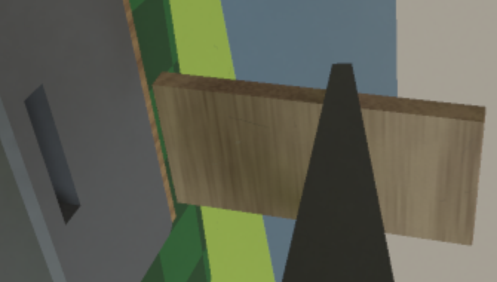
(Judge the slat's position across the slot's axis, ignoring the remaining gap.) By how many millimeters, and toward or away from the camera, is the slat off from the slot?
8.3 mm away from the camera.
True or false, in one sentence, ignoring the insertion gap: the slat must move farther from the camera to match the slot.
False, it must not move farther from the camera.
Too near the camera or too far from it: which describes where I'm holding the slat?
Too far from it.
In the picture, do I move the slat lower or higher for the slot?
Move it lower in the picture.
